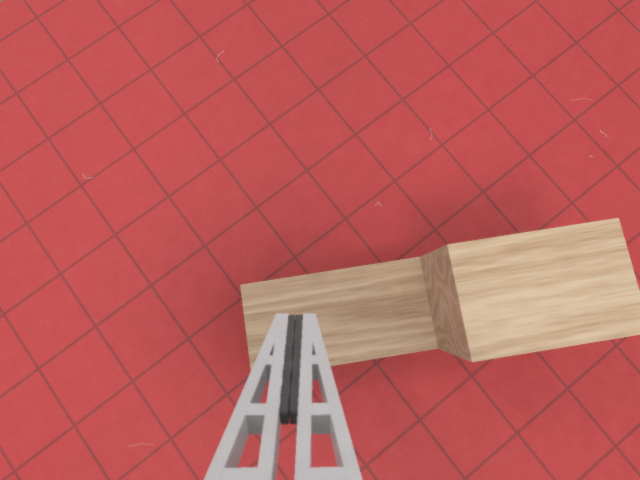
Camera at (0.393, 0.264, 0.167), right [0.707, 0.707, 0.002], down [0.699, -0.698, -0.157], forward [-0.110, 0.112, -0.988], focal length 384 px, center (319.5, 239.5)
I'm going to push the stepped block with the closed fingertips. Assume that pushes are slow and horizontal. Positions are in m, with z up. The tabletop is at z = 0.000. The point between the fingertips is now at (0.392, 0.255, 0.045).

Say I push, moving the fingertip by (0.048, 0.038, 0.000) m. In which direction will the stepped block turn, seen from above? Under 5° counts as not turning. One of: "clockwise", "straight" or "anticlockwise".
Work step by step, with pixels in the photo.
The push goes from (296, 319) to (493, 342).
In the photo, it goes mostly right.
The center of mass is at (454, 298). Projected to the push's height, it's at (482, 297).
The push's line passes below the center of mass.
Pushing right, below the center of mass, turns it counterclockwise.
Answer: anticlockwise

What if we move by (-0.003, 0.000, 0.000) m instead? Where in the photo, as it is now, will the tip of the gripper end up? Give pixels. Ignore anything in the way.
(290, 313)

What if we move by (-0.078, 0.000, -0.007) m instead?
(141, 158)

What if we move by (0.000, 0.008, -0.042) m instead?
(314, 302)
